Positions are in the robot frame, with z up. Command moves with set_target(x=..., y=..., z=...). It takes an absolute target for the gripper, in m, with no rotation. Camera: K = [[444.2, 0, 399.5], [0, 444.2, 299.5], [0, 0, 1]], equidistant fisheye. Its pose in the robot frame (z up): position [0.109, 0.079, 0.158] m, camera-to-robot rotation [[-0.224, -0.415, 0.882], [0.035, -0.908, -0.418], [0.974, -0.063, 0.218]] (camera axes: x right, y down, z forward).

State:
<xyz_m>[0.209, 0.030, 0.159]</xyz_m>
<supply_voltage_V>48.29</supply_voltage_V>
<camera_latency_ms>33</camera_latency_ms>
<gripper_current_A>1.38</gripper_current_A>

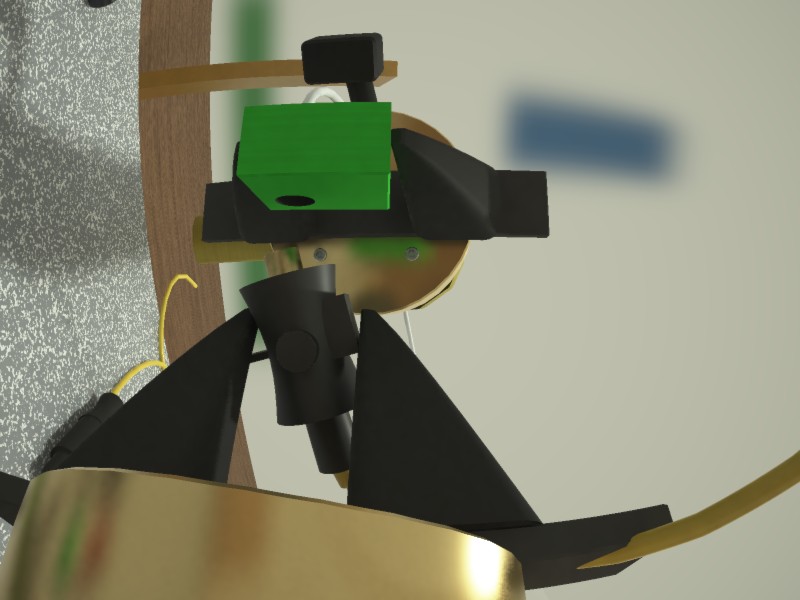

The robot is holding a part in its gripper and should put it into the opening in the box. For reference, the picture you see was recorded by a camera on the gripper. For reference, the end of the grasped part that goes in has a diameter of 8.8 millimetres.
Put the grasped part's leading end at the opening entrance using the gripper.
set_target(x=0.214, y=0.041, z=0.163)

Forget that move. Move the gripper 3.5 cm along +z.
set_target(x=0.209, y=0.030, z=0.194)
